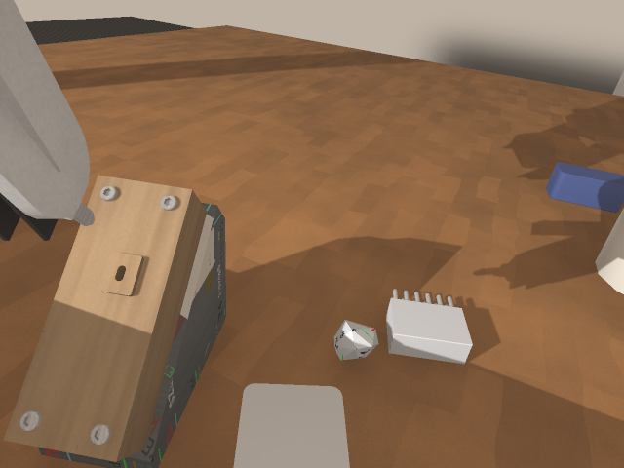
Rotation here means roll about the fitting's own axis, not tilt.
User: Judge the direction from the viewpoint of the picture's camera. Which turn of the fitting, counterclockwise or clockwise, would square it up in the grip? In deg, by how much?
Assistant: counterclockwise, 10.8 deg
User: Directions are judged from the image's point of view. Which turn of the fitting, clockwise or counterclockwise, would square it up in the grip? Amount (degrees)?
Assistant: counterclockwise, 10.8 deg
